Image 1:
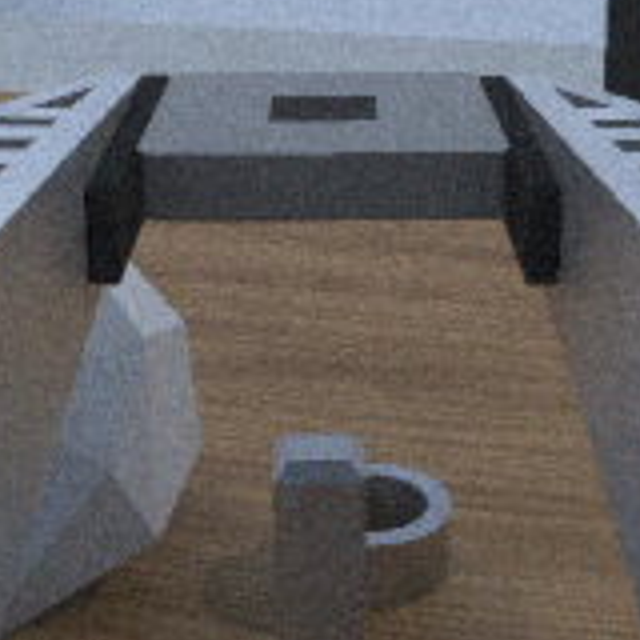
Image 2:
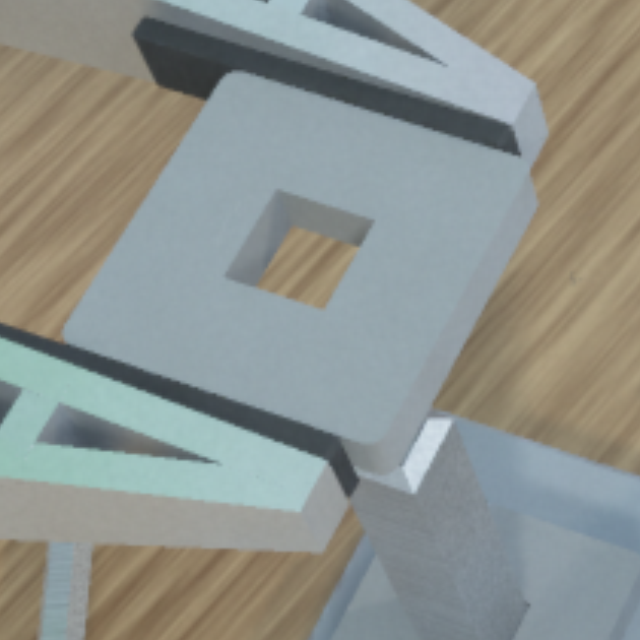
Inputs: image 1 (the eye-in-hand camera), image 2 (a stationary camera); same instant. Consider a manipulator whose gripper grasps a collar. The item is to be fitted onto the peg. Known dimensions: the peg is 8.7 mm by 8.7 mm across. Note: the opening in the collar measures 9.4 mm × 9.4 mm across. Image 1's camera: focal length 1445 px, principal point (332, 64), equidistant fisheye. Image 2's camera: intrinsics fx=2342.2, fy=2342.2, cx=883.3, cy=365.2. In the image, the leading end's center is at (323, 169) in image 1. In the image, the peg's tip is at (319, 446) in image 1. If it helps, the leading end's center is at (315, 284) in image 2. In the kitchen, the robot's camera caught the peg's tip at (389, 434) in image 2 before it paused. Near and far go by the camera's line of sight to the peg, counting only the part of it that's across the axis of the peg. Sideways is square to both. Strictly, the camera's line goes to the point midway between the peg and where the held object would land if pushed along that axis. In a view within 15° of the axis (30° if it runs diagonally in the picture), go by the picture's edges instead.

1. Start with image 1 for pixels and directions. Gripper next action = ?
It's lined up and straight, so slide it straight on.
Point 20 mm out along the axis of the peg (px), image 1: (319, 249)
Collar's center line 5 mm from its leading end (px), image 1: (323, 115)
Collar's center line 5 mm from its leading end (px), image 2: (301, 252)
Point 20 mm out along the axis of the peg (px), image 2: (342, 327)
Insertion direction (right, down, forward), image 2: [0.03, 0.50, 0.87]
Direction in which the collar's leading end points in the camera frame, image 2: [0.02, 0.50, 0.87]
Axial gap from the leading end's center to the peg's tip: 27.6 mm
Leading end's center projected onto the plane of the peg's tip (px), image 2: (383, 436)
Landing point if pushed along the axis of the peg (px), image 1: (324, 448)
